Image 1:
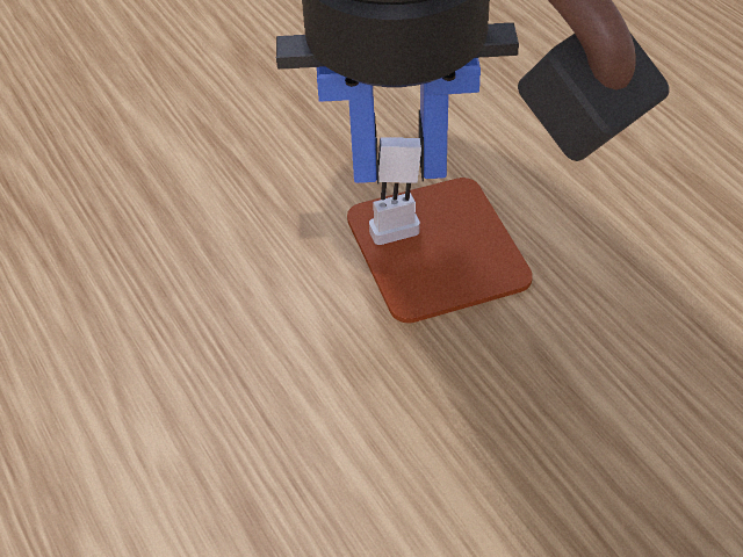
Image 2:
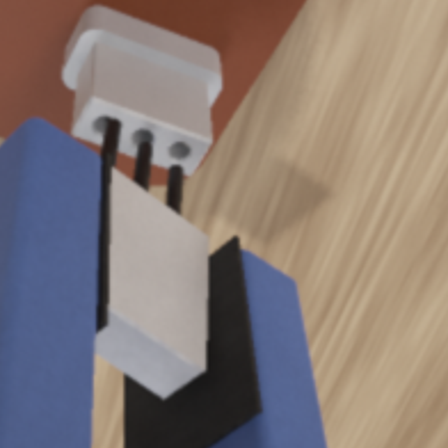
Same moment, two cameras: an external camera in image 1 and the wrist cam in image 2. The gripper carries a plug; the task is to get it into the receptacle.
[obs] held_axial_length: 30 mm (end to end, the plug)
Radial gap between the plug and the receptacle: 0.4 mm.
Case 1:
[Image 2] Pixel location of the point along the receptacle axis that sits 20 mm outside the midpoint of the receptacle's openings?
[141, 258]
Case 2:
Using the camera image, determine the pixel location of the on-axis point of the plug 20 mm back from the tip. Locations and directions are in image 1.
[398, 162]
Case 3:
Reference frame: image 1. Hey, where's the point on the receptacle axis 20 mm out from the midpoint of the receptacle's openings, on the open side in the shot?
[394, 166]
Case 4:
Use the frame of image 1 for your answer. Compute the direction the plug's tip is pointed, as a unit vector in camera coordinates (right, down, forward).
[-0.06, 0.69, 0.73]
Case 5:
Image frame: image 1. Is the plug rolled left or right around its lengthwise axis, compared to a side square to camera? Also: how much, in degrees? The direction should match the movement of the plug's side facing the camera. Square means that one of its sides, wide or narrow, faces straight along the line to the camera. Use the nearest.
8° right
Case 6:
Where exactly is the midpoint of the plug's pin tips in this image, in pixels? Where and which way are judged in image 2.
[145, 147]
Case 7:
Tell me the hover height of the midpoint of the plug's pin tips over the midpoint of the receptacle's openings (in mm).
3
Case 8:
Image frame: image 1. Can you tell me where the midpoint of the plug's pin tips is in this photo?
[395, 198]
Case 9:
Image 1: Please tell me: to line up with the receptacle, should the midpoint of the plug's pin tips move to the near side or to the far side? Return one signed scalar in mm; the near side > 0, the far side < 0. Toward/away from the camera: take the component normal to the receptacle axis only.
-1
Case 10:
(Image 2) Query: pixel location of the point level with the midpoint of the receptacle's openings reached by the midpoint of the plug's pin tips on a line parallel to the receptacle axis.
[145, 134]
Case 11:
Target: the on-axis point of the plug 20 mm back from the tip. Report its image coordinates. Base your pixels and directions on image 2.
[131, 266]
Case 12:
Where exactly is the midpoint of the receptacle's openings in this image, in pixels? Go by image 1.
[394, 201]
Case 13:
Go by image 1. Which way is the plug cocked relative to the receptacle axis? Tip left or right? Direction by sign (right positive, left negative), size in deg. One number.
-4
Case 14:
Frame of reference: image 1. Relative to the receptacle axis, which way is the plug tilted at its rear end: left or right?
right
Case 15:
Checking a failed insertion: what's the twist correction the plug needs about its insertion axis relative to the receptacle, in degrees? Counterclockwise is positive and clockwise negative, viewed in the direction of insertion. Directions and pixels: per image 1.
16°
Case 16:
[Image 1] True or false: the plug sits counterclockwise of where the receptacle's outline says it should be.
False.
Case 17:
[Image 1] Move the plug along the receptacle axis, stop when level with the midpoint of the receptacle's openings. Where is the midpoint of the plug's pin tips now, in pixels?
[395, 203]
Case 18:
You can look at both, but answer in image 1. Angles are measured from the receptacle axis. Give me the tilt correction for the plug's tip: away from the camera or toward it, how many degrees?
Away from the camera, 2°
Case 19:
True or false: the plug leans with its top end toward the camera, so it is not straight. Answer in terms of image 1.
False
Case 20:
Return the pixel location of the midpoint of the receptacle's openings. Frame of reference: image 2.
[142, 139]
